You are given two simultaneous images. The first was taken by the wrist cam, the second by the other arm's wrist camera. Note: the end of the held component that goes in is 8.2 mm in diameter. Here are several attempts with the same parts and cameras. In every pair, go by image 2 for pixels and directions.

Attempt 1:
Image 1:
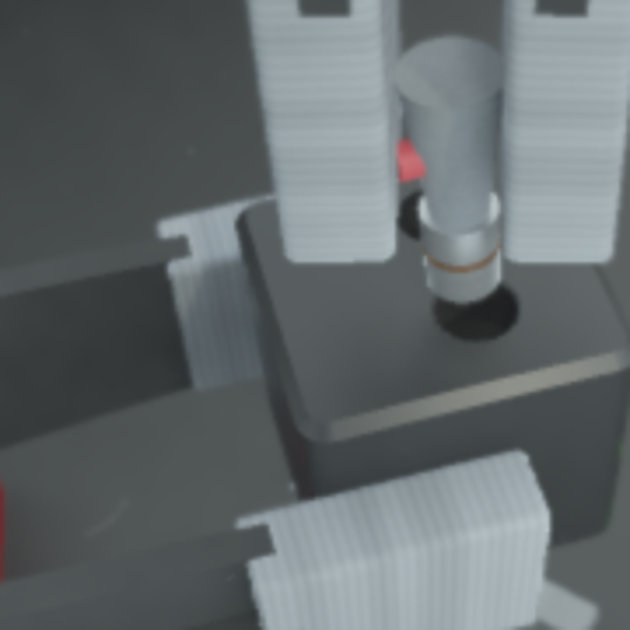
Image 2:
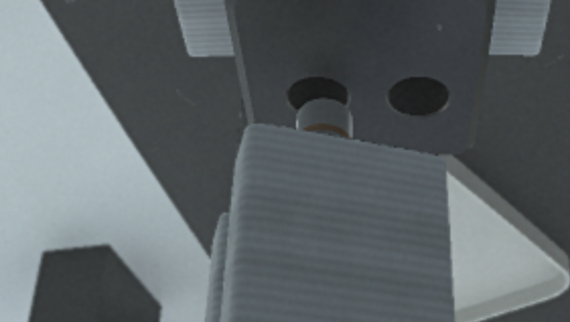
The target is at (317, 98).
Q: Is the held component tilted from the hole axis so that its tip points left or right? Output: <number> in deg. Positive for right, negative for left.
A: -0.1
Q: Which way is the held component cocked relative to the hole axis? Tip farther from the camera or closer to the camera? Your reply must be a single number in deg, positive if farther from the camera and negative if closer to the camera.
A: 2.1
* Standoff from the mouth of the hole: 4.4 mm

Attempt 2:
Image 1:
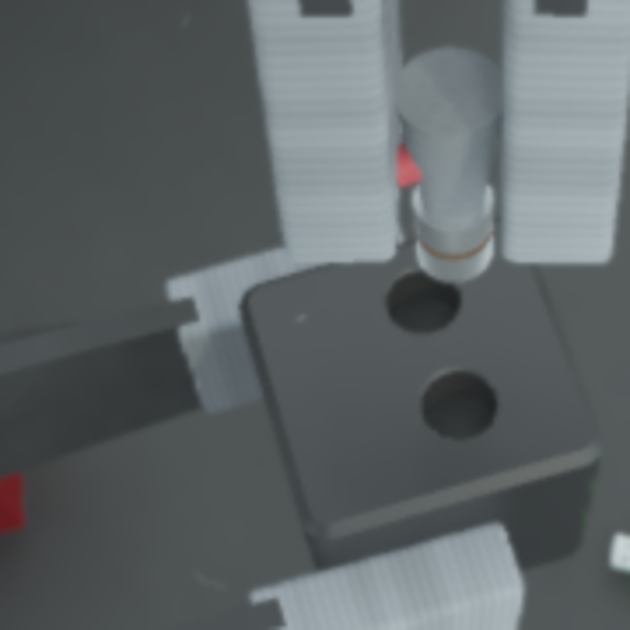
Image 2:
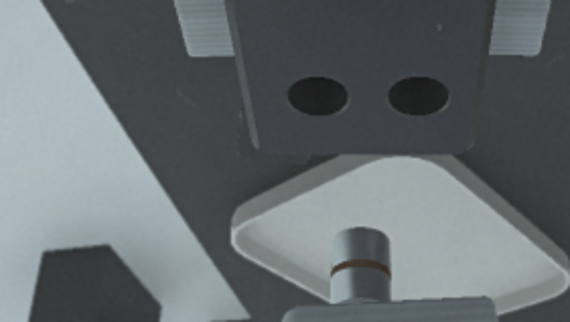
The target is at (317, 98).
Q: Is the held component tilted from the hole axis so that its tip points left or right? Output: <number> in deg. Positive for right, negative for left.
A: 0.0
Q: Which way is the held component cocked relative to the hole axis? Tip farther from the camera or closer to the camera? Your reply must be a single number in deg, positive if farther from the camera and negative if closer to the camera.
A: 0.0
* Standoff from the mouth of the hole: 24.6 mm
